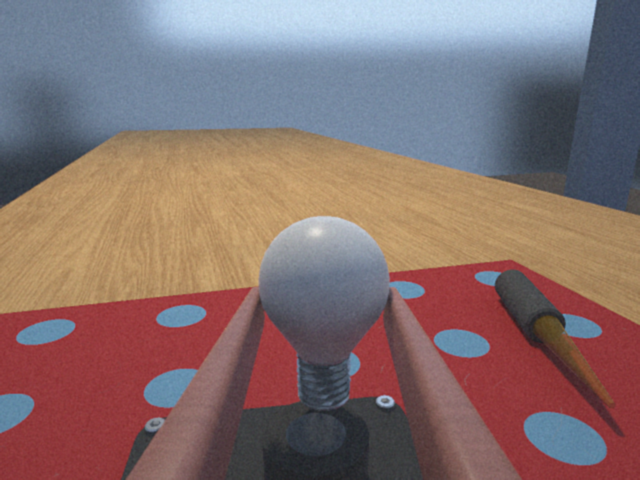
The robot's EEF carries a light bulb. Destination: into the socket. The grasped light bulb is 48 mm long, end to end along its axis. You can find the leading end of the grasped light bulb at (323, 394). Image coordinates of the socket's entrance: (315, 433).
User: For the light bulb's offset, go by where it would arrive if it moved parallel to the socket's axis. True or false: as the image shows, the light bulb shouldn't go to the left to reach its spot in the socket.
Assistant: False
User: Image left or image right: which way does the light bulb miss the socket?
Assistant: Image right
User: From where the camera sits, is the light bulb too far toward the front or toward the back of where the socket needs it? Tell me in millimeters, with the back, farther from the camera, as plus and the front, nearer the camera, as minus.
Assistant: +7.4 mm
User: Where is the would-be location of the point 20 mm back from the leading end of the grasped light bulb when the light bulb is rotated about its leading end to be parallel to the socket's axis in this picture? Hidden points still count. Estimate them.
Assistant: (323, 326)
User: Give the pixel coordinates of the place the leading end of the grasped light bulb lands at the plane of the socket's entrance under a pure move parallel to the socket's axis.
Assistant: (323, 413)
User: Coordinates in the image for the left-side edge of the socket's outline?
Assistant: (285, 433)
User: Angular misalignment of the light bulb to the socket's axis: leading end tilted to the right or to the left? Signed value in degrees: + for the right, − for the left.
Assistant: 0.0
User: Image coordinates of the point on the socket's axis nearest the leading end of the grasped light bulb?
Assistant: (315, 413)
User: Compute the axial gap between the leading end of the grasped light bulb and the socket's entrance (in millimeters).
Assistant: 5.9 mm
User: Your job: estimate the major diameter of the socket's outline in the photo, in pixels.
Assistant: 60 px
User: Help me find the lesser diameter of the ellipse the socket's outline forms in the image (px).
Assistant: 43 px
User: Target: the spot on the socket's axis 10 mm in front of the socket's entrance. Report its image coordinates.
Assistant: (315, 399)
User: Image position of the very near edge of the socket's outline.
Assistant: (315, 455)
